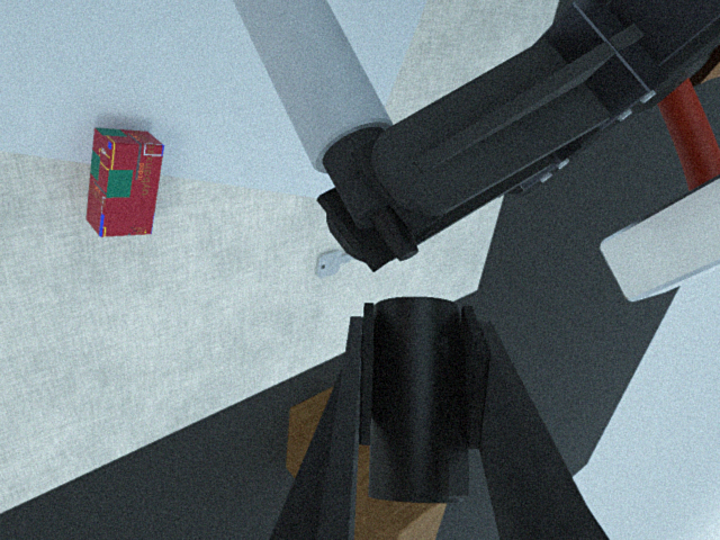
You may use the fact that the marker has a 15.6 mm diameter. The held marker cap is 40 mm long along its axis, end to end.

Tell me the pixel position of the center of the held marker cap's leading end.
x=416, y=306

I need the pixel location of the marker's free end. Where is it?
x=408, y=255

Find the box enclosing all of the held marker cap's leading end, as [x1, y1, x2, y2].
[374, 295, 459, 314]

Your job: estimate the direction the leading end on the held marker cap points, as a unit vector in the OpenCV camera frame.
[0.04, -0.96, 0.28]

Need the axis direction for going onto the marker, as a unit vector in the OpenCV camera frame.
[-0.42, -0.87, 0.25]

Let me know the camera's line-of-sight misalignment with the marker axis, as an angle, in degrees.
77°

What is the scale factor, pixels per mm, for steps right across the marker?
4.8

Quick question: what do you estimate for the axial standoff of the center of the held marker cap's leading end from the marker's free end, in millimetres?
8.6 mm

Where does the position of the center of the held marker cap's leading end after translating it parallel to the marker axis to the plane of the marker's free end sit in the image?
x=399, y=272

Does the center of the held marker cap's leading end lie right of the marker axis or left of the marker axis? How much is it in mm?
Left, 3.4 mm

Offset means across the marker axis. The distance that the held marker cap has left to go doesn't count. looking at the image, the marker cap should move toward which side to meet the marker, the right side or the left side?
the right side

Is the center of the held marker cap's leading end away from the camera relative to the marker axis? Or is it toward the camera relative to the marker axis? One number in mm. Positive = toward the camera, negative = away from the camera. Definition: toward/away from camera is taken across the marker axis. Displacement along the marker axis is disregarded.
-10.1

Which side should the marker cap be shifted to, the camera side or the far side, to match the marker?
The camera side, 10.1 mm.

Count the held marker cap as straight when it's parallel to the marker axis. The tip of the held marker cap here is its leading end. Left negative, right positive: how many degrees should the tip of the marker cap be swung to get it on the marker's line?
-26°

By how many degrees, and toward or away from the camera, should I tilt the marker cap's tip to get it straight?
6 degrees, toward the camera.
